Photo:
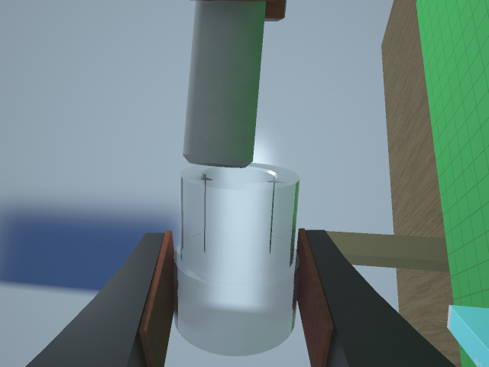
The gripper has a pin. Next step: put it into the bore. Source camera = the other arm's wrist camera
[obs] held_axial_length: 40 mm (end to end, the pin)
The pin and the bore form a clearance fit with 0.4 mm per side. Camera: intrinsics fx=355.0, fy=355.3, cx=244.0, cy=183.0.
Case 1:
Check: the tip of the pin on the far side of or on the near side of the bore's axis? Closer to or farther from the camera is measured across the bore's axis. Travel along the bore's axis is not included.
Near side
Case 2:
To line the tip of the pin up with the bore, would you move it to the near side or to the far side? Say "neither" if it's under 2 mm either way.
Far side
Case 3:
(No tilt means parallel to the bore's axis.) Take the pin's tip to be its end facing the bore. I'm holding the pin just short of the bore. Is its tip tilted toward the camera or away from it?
Toward the camera.
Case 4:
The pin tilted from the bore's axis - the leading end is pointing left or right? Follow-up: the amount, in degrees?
3° left
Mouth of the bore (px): [240, 173]
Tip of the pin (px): [217, 165]
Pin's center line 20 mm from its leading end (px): [226, 61]
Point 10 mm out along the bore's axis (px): [241, 123]
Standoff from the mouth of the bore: 2 mm
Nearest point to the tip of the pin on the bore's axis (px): [240, 163]
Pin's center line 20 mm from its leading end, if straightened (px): [219, 54]
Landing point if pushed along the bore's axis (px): [217, 176]
